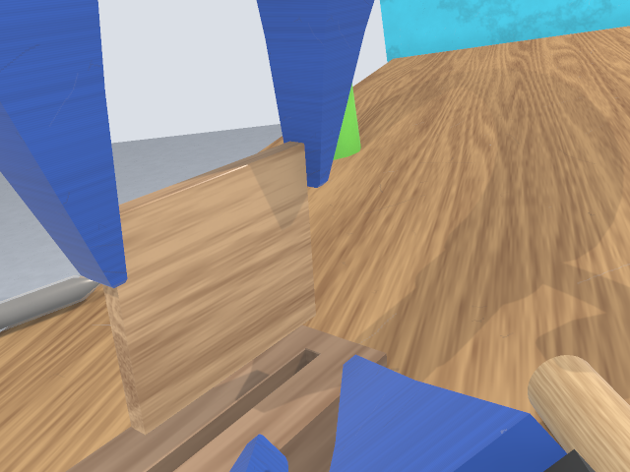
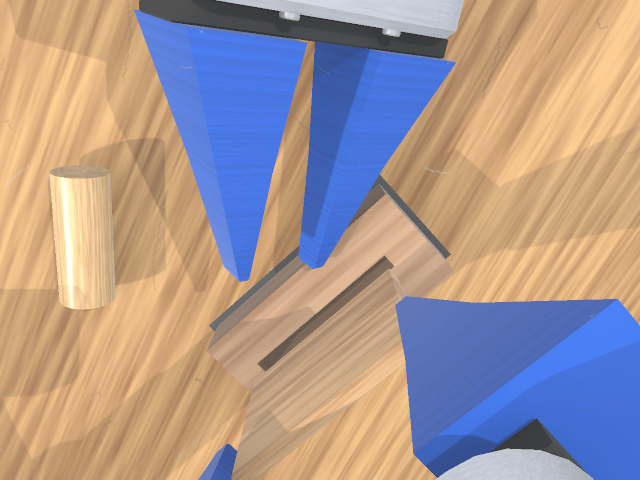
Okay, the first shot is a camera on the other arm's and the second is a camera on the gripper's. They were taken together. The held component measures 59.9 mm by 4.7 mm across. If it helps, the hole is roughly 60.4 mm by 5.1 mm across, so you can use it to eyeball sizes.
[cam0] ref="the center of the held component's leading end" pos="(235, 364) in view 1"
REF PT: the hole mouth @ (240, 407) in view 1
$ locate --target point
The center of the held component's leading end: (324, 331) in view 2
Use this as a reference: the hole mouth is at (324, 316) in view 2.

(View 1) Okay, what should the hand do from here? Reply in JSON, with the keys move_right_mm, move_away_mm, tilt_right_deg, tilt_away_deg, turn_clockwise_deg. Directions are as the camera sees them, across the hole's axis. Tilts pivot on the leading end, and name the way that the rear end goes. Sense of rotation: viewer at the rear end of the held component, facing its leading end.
{"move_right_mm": -0.1, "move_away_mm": 0.1, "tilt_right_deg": -1, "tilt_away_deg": 0, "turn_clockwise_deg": 0}
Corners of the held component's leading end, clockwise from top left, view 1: (131, 427), (302, 311), (316, 315), (145, 435)
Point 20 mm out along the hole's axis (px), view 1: (231, 339)
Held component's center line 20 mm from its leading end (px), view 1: (226, 292)
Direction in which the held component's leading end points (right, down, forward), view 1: [0.06, 0.92, 0.38]
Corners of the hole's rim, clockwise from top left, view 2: (257, 363), (384, 256), (394, 266), (267, 373)
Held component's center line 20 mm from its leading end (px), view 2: (324, 360)
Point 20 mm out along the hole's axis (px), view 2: (324, 341)
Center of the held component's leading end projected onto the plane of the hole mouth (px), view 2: (323, 316)
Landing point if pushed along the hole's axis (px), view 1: (241, 407)
